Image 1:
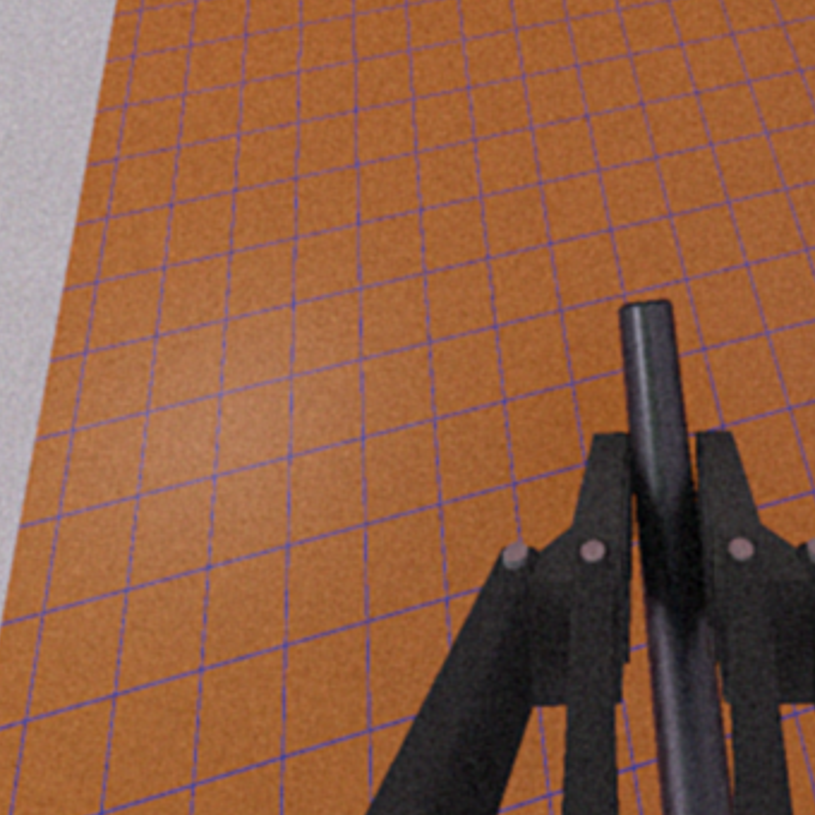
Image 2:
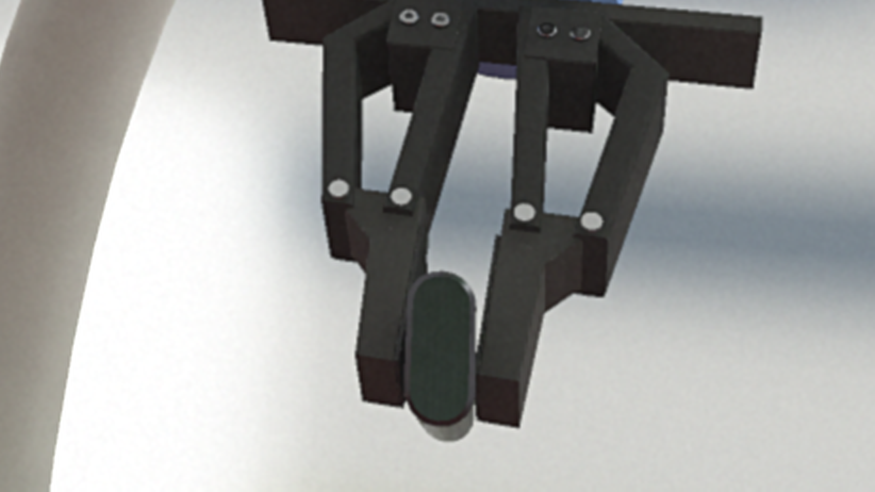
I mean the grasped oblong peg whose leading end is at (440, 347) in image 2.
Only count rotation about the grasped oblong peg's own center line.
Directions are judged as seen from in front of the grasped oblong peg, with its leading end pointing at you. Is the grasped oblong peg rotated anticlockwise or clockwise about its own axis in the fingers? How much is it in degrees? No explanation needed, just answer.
anticlockwise, 5°
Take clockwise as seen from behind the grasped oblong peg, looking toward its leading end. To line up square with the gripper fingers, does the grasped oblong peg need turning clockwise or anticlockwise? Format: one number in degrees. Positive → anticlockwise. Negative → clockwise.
5
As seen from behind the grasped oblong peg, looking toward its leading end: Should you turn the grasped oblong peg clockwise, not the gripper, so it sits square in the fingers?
no
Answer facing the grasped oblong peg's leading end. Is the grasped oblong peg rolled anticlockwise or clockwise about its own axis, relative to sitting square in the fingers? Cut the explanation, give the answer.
anticlockwise
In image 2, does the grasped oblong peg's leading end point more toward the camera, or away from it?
toward
